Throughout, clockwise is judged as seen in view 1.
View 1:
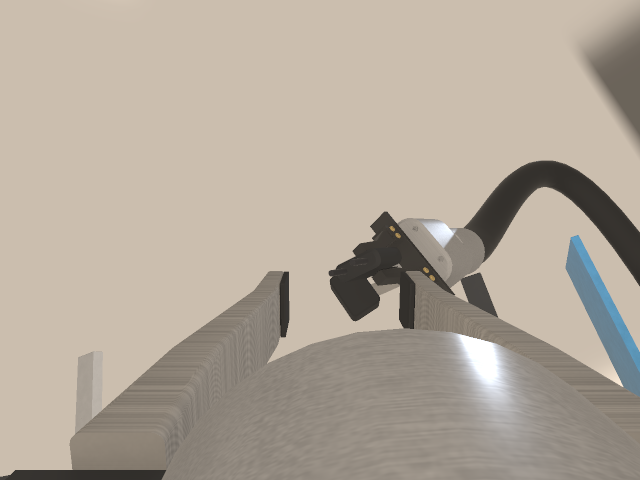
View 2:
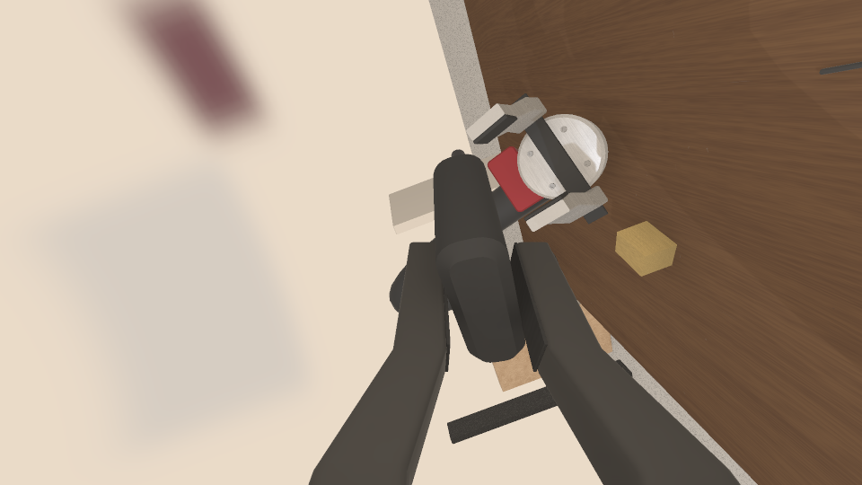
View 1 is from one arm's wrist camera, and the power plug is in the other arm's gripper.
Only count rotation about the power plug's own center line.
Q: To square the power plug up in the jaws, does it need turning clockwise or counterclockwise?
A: counterclockwise

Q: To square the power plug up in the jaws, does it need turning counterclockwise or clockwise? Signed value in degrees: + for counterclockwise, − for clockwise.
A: 16.5
